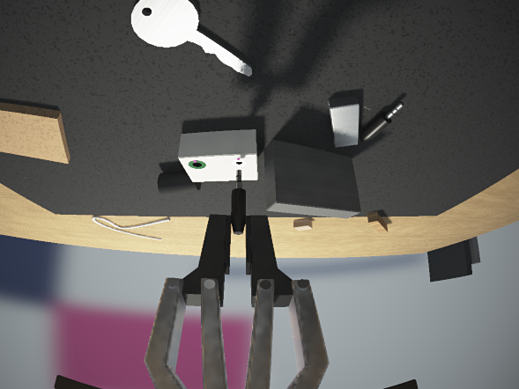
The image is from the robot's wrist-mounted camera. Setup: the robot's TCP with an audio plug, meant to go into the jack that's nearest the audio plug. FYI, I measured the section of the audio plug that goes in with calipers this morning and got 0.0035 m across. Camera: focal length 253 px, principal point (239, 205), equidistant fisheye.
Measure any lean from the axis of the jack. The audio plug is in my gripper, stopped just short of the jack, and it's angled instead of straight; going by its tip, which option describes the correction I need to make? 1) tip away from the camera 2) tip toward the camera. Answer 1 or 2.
2
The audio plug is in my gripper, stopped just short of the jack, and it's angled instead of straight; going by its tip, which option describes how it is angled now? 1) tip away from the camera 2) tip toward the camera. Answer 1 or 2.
1
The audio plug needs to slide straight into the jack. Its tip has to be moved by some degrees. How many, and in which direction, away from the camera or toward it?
4 degrees, toward the camera.
